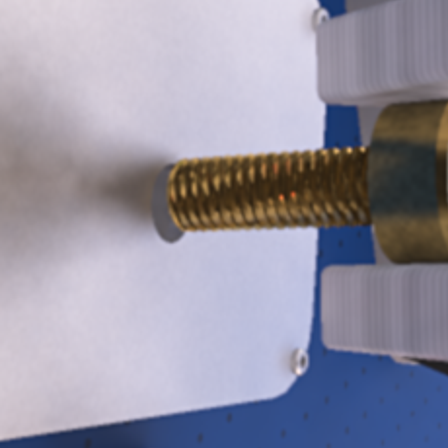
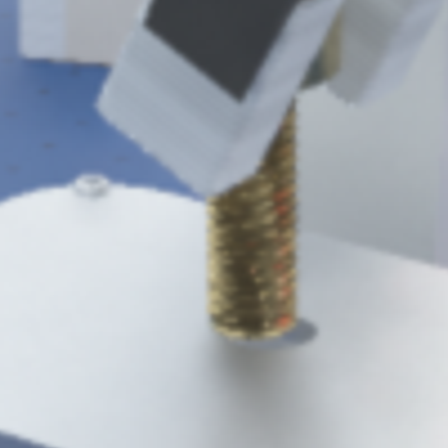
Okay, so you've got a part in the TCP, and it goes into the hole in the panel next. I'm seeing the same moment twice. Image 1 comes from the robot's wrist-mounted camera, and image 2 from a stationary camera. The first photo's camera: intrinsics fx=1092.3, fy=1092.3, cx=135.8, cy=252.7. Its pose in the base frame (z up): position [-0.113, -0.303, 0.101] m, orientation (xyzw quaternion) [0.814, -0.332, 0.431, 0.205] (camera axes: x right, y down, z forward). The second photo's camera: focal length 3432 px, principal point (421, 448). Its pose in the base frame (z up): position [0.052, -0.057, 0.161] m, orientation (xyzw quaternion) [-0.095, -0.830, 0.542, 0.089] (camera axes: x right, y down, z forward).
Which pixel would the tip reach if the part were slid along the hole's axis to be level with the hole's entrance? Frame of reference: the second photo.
(252, 330)
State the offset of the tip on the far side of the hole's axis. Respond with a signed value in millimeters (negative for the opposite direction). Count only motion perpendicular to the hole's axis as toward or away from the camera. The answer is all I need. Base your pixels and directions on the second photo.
-0.2
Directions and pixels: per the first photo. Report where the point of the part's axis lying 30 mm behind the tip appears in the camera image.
(404, 183)
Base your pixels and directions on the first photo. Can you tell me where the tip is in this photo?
(184, 195)
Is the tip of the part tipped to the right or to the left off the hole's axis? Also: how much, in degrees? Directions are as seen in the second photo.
Right, 2.0°
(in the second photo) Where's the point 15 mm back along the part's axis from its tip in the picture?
(251, 191)
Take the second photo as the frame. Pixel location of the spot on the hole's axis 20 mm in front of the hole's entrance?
(274, 152)
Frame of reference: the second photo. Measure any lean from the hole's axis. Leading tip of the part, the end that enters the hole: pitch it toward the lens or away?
Toward the lens
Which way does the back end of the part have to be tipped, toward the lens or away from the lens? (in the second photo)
Away from the lens
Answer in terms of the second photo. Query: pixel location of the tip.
(252, 322)
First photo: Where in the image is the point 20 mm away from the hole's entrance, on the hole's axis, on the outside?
(312, 207)
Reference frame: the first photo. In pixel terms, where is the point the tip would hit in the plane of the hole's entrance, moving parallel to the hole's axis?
(178, 195)
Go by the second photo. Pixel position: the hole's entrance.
(269, 330)
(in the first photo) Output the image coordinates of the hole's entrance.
(172, 203)
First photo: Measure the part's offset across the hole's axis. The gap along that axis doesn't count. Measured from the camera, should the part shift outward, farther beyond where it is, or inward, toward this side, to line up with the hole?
Inward
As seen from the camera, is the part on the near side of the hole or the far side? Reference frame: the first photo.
far
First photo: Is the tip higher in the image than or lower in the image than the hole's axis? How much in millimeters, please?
Higher, 1.1 mm
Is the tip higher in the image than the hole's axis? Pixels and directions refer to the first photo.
Yes
